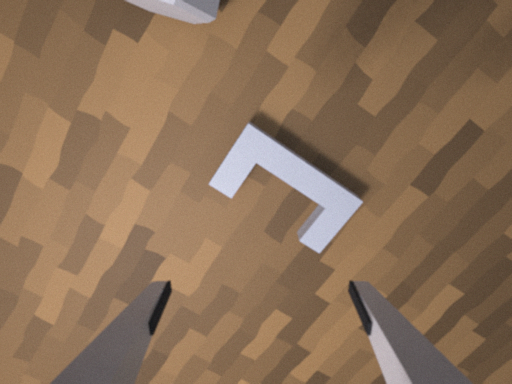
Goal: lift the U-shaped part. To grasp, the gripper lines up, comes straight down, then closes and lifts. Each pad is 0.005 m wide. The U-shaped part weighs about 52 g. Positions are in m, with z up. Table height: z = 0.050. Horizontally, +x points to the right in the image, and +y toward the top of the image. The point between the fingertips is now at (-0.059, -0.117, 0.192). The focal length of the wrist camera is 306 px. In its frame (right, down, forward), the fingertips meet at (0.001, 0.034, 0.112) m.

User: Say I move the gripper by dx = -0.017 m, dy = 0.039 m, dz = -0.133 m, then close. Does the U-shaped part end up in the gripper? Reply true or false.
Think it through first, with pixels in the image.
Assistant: Open fingertips: (192, 130) and (279, 129)
Their height above the table: 0.009 m
Way in: clear.
The fingers overlap it by 0.008 m from their tips.
They only catch its edge, so the first finger pushes it aside.
Answer: false

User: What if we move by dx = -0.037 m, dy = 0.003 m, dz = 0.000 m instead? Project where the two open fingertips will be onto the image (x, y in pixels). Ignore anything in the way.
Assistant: (71, 278) and (248, 278)

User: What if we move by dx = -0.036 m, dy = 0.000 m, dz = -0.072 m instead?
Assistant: (144, 210) and (253, 210)
